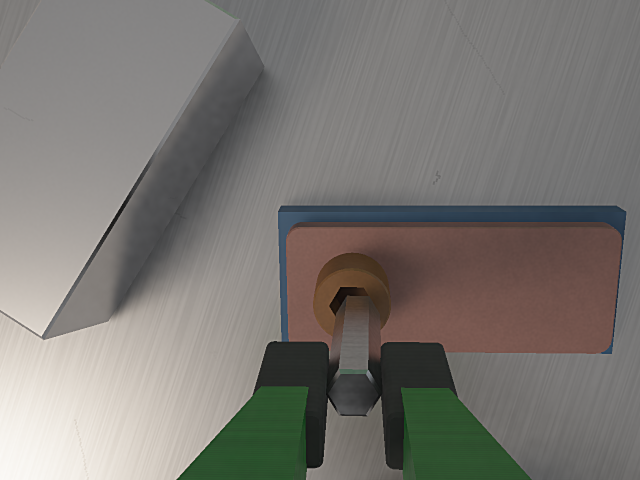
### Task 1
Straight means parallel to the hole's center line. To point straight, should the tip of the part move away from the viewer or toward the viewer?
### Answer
toward
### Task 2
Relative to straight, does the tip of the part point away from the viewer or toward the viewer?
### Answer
away
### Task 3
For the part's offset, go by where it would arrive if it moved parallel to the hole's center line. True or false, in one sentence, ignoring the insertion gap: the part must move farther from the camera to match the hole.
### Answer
False, it must not move farther from the camera.
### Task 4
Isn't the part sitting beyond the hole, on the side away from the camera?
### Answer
Yes
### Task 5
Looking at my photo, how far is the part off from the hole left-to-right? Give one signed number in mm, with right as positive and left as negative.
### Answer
+1 mm
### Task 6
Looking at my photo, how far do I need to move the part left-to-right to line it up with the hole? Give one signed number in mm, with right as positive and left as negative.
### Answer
-1 mm
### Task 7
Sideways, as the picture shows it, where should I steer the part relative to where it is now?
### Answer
Further left
